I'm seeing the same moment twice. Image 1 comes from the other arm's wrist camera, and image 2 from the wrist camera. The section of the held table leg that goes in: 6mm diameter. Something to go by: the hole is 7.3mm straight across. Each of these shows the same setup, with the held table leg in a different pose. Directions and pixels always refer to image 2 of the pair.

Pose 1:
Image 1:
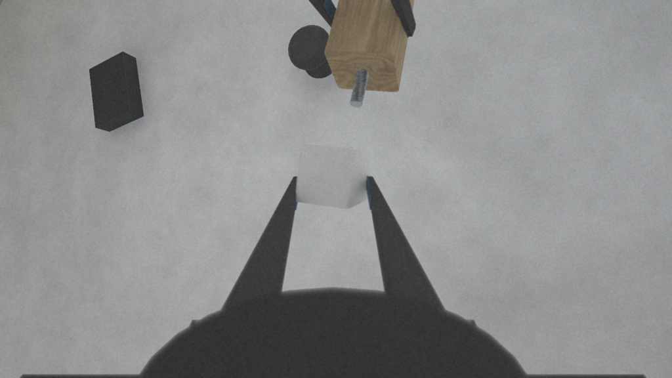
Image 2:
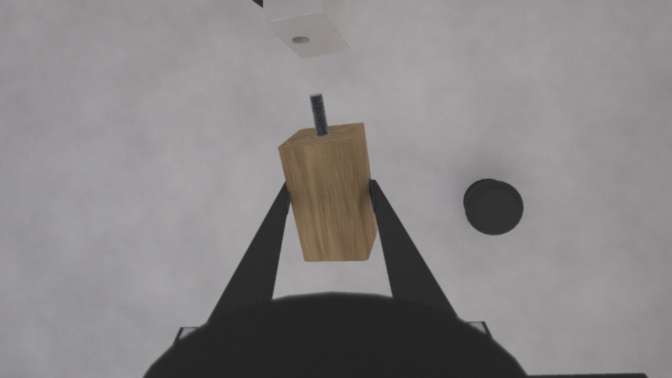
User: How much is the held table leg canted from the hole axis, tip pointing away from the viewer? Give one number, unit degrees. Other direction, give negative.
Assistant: -24
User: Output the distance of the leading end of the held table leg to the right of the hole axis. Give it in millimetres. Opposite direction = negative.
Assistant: 5.1
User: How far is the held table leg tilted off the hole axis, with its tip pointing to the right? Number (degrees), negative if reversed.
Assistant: -8

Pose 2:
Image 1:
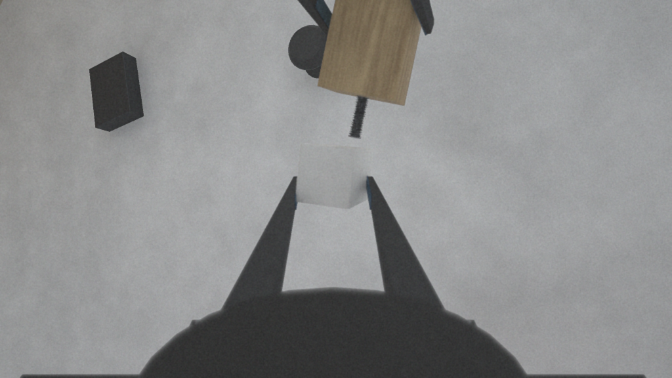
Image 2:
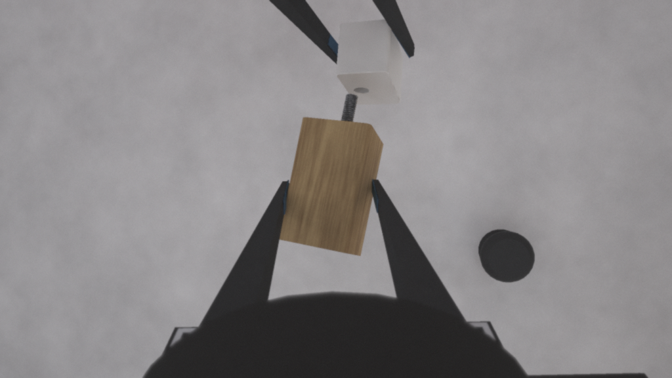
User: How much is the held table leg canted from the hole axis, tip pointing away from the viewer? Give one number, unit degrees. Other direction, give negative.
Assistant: 0
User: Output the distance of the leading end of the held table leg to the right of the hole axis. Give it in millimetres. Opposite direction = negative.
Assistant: -4.3
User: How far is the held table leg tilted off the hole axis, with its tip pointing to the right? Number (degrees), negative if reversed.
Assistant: 7

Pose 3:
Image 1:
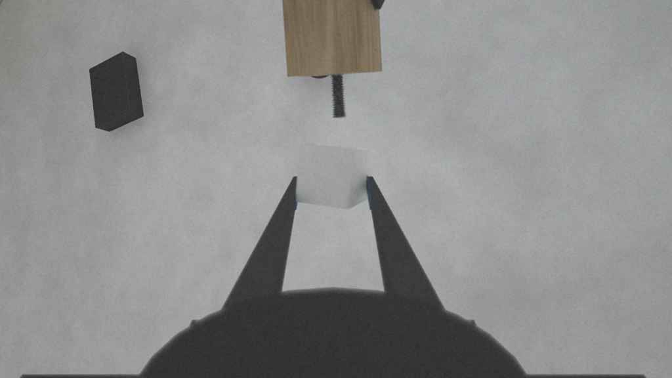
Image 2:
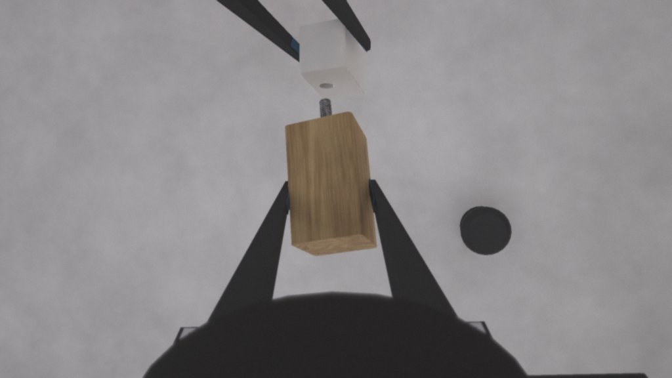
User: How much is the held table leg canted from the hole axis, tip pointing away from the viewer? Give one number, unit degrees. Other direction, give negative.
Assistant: 11
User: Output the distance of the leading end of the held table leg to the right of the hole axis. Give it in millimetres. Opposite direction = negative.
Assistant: -0.7
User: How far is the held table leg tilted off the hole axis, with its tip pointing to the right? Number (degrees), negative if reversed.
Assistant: -3

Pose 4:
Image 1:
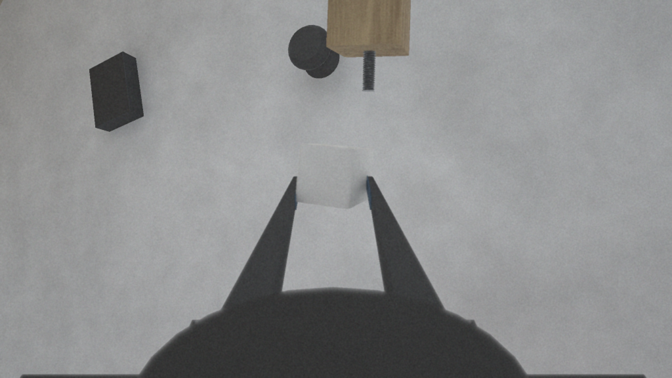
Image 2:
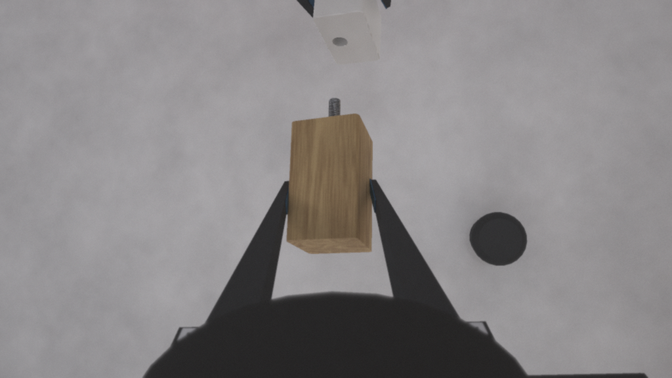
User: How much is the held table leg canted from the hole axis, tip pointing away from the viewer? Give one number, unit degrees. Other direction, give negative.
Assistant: 4
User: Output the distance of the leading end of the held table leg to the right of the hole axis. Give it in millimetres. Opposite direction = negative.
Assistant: -0.4
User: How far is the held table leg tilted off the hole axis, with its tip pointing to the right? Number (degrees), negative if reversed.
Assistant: -2
